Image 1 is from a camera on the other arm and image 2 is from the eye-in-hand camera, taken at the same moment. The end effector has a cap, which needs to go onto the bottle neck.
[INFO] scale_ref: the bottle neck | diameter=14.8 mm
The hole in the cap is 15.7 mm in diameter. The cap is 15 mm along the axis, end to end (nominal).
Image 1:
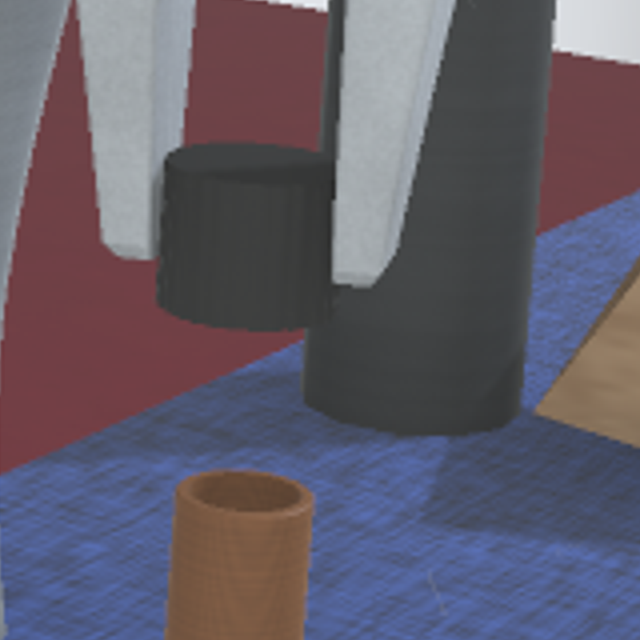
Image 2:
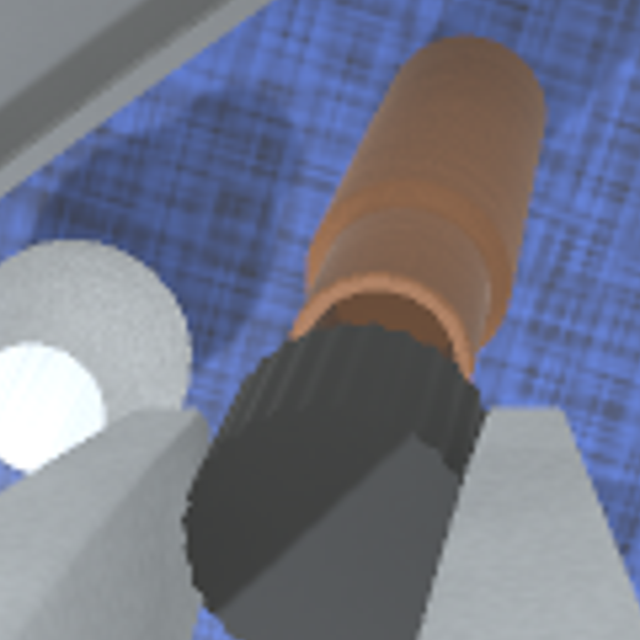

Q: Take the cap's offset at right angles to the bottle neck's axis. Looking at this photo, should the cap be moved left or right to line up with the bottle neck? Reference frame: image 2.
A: It should be moved left.
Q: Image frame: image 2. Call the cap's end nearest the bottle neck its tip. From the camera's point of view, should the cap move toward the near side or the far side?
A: Toward the far side.
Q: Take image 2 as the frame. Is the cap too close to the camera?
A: Yes.
